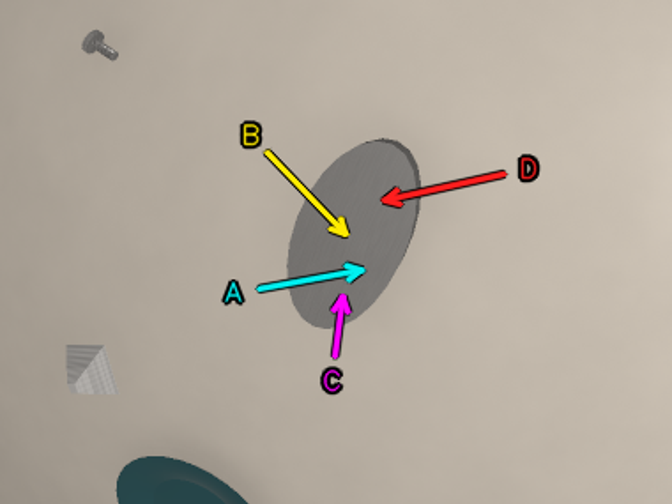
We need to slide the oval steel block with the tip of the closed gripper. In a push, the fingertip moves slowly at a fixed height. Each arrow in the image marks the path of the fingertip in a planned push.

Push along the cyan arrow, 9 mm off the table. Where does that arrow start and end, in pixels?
From [259, 288] to [361, 270]

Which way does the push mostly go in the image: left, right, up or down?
right

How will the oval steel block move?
It slides, and turns counterclockwise by about 30° (seen from above).
